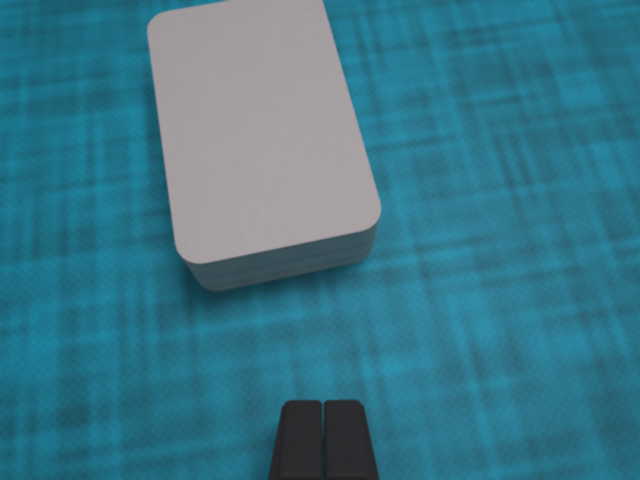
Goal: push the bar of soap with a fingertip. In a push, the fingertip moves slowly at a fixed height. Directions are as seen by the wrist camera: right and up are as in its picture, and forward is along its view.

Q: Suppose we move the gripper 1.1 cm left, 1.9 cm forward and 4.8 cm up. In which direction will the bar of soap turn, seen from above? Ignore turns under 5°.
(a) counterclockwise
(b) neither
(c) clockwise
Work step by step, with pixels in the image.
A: The push goes from [323, 426] to [278, 215].
In the image, it goes mostly up.
The center of mass is at [260, 135]. Projected to the push's height, it's at [259, 130].
The push's line passes through the center of mass.
Pushing up, through the center of mass, slides it with almost no turn.
Answer: b
